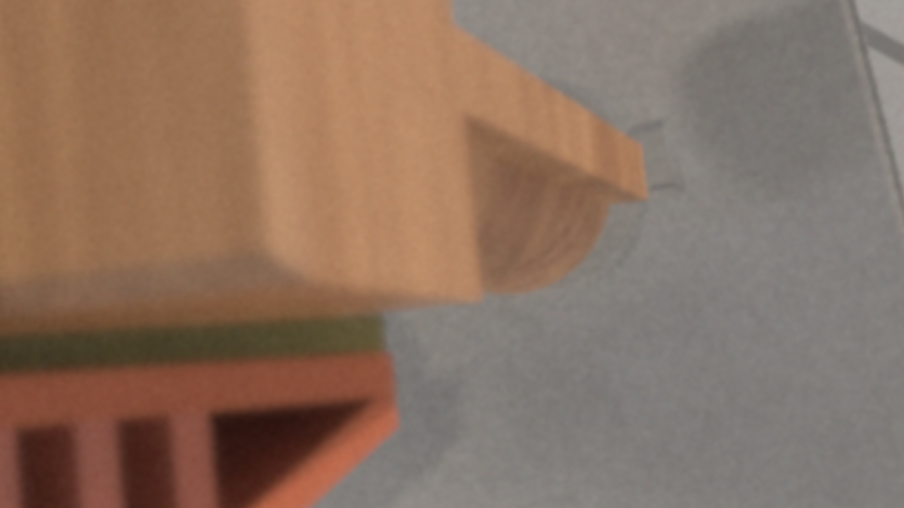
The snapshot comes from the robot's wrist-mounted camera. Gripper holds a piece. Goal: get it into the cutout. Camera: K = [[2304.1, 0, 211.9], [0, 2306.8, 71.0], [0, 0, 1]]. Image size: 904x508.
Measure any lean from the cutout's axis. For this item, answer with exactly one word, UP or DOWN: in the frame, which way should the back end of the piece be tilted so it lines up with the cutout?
DOWN
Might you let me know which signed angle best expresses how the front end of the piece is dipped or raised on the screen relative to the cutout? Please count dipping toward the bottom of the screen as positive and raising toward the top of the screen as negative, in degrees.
+10°
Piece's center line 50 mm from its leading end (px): [295, 113]
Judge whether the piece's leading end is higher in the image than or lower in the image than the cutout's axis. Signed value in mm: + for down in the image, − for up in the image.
-1.4
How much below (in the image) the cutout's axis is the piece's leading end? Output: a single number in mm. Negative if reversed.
-1.4
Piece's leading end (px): [505, 188]
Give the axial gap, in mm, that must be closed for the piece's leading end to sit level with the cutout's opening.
Hard to tell when looking along the axis: probably 7 to 24 mm. A side view would help.
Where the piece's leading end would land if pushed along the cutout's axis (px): [532, 169]
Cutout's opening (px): [536, 188]
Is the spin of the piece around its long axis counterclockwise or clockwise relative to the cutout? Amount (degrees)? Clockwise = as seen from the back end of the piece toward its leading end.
Clockwise, 6 deg
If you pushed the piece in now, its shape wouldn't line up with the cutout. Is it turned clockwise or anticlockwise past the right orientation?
It's turned clockwise past it.
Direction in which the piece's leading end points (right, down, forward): [0.31, 0.12, 0.94]
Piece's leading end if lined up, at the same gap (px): [510, 209]
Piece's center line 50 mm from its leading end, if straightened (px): [330, 315]
